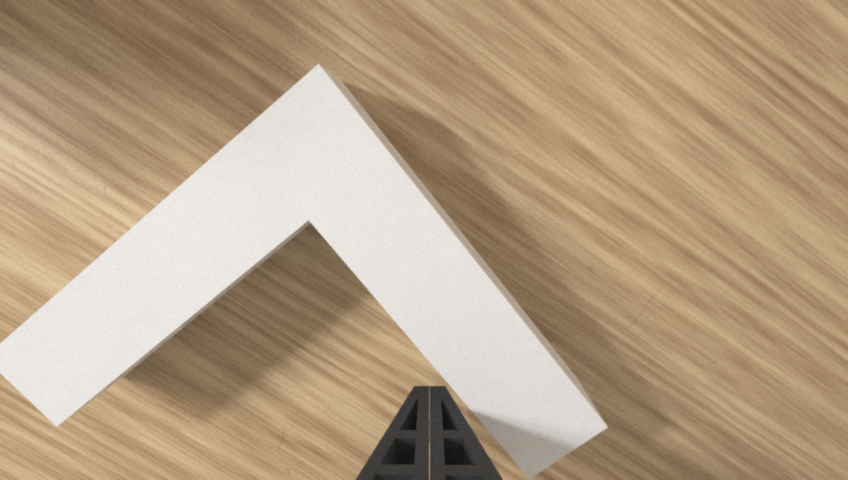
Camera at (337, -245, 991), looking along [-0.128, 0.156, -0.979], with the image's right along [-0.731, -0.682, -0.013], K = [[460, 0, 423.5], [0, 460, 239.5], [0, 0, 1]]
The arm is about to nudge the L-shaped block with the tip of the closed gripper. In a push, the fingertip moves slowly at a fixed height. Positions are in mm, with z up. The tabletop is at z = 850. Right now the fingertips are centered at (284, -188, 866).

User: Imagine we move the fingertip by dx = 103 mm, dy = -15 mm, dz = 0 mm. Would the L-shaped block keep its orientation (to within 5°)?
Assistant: Yes

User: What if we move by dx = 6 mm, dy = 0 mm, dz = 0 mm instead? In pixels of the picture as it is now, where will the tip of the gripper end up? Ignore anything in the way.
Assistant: (414, 395)

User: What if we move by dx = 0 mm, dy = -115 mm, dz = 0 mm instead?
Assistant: (732, 117)
